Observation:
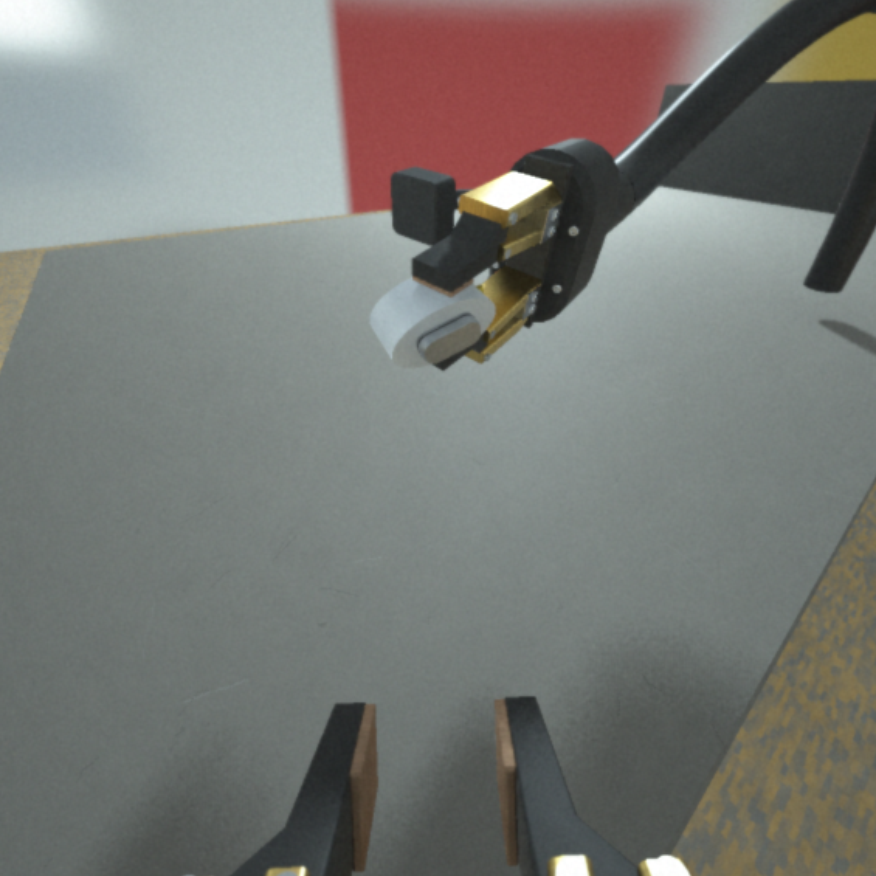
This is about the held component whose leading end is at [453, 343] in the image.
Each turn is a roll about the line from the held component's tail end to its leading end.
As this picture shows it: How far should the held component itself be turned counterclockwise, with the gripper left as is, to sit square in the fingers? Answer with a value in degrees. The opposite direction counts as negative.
-16
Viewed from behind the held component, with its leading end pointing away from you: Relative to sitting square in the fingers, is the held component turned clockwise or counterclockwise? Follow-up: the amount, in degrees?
Clockwise, 16°
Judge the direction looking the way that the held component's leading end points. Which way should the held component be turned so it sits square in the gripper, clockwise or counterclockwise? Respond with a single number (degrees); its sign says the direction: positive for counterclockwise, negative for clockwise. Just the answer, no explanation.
16
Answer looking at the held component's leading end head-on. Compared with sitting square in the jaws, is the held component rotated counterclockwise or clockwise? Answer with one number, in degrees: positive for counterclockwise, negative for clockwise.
16
